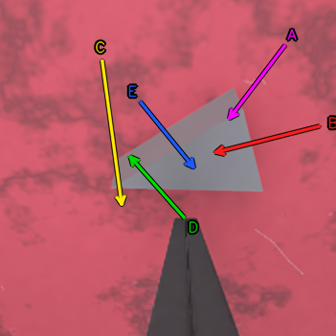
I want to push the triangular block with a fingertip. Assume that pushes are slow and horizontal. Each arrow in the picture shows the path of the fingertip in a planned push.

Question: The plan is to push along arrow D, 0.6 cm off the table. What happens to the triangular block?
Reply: It slides, and turns clockwise by about 25° (seen from above).
